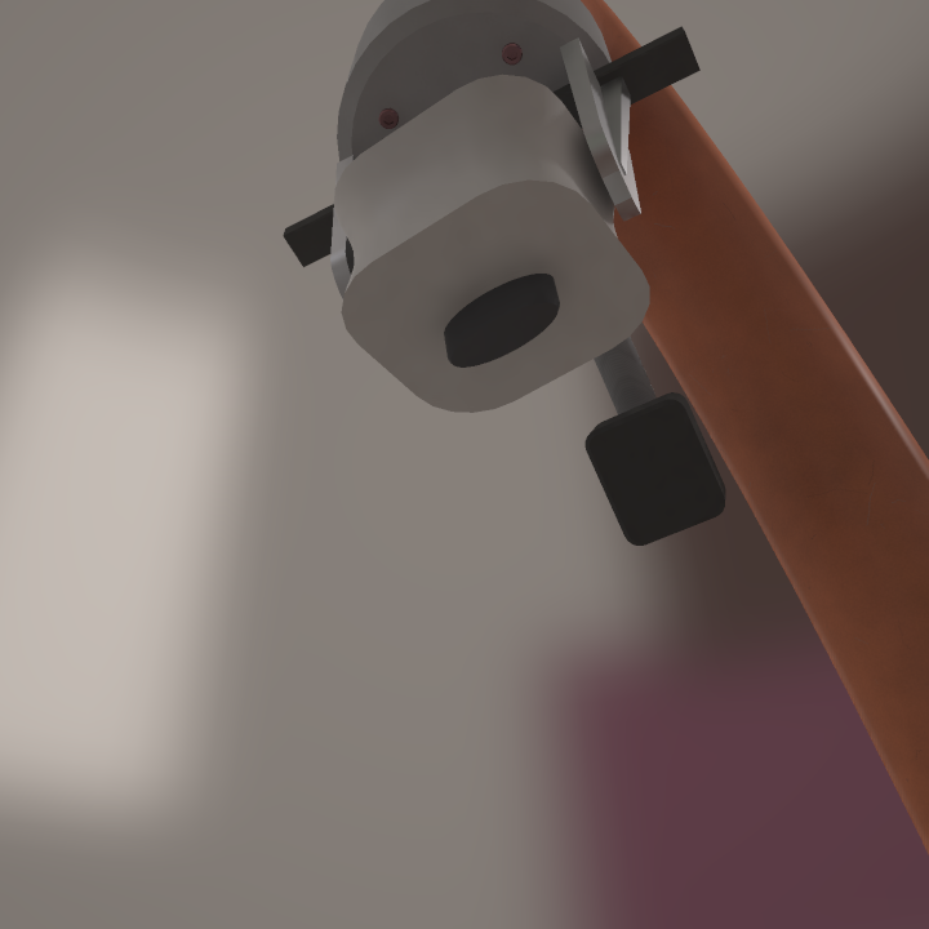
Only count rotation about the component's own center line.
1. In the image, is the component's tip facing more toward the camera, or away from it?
Toward

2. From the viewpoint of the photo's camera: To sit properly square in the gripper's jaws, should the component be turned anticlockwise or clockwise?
Clockwise

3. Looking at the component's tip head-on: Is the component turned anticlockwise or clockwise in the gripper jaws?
Anticlockwise

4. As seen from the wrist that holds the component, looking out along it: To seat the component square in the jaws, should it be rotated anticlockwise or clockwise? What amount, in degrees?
Anticlockwise, 8°

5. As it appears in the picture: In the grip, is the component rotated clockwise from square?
No
